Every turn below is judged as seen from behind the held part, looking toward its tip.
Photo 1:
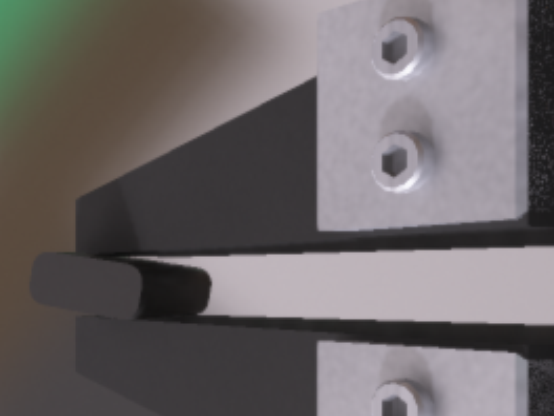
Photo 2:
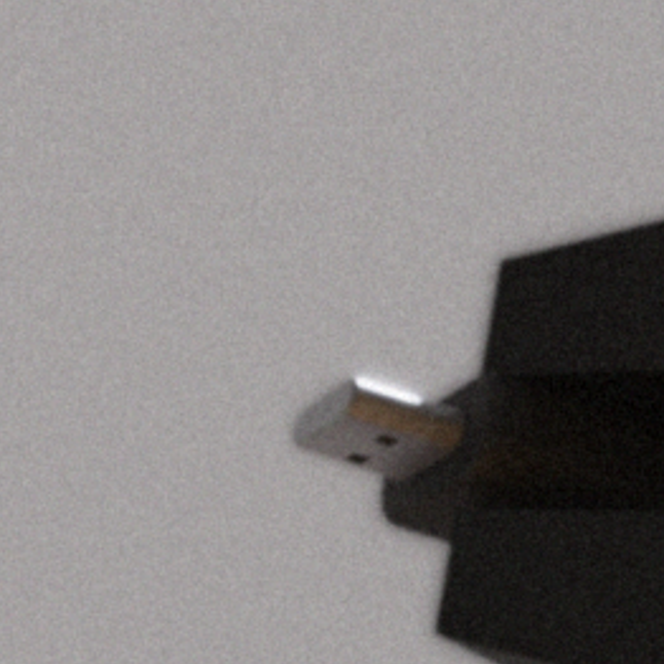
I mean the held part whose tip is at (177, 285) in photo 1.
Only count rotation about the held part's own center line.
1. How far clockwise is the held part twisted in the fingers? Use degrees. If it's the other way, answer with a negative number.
9

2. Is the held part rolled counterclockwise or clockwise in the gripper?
clockwise

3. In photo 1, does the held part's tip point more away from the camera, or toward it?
away
